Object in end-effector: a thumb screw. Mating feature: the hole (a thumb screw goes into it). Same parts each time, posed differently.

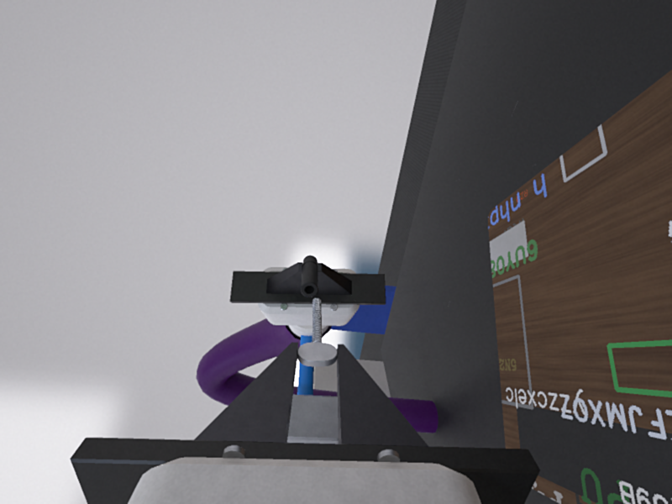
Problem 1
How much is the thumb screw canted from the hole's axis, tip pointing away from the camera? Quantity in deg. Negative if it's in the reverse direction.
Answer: 0
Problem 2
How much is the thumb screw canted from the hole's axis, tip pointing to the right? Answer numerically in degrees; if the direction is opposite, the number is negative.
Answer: 0

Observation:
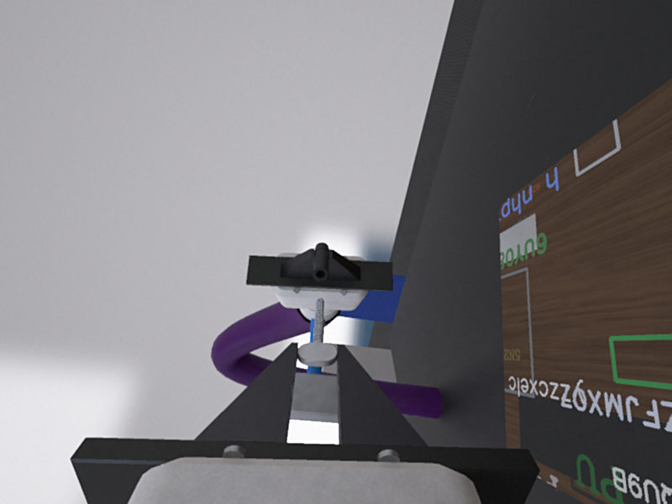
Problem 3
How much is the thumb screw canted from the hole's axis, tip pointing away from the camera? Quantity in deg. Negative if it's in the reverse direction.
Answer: 2

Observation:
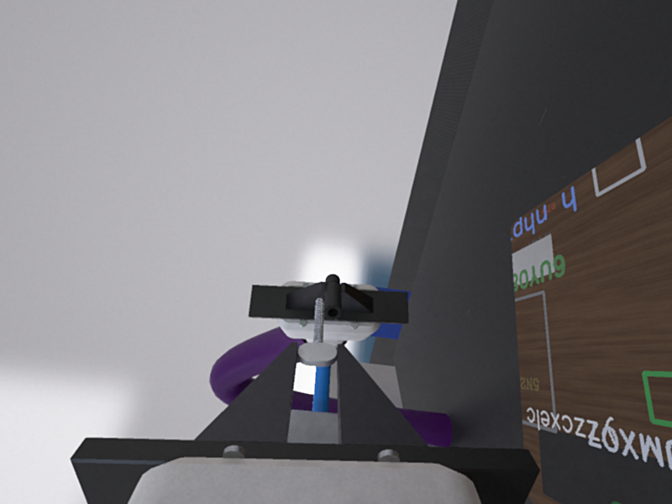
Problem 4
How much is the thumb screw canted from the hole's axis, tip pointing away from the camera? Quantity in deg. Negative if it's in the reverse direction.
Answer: 0
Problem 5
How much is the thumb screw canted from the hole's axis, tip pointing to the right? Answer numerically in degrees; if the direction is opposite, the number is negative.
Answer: 0

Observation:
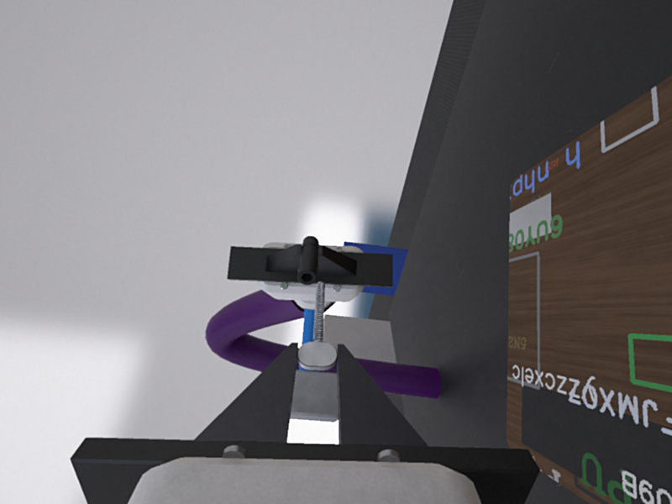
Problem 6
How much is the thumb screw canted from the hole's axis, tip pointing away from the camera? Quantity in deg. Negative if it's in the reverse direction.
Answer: -10

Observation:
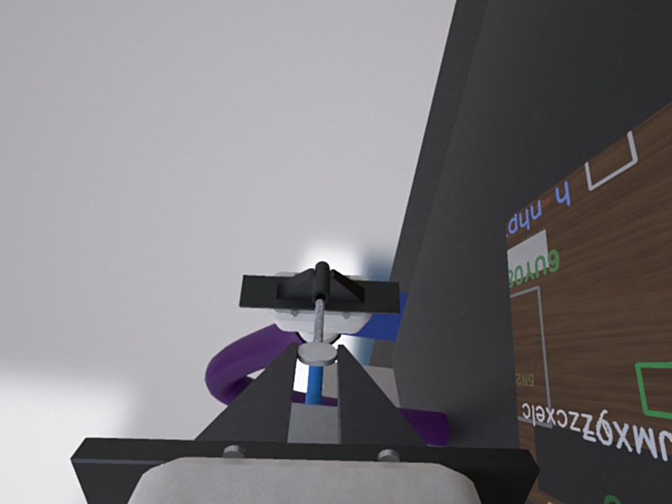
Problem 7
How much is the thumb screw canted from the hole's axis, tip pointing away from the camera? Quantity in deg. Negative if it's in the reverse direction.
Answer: 1
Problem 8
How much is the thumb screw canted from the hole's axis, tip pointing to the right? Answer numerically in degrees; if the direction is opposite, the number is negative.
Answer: 0
